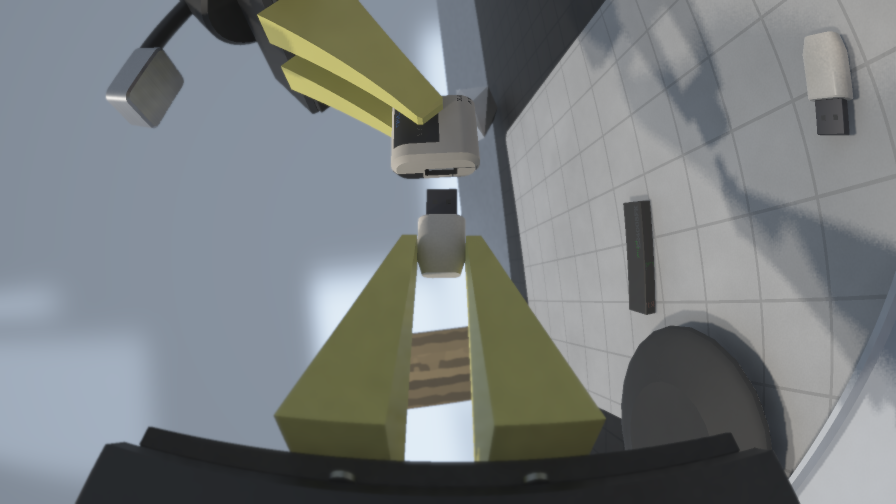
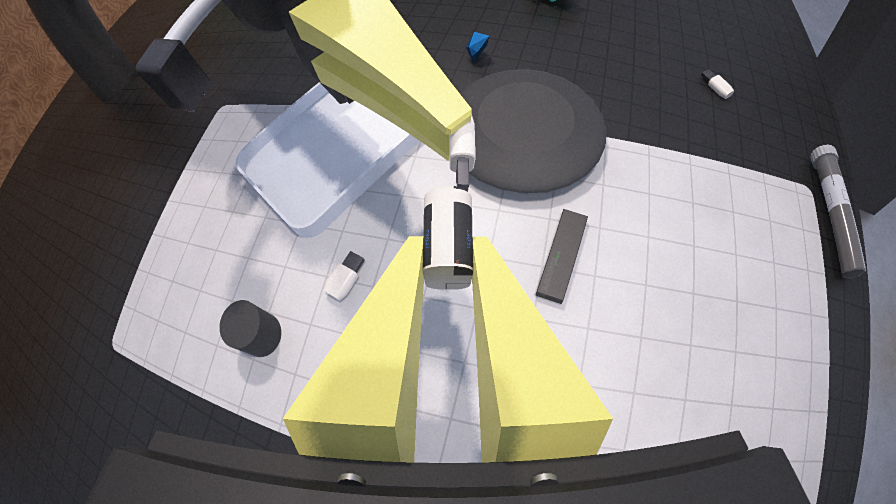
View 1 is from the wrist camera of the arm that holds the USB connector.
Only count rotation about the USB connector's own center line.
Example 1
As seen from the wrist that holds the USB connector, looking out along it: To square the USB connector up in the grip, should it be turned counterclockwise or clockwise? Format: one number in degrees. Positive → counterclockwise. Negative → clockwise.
-3

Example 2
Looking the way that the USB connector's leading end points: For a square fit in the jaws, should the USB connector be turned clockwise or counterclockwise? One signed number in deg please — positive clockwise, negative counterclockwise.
3

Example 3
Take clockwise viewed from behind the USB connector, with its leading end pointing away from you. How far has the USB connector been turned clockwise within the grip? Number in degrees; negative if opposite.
-3
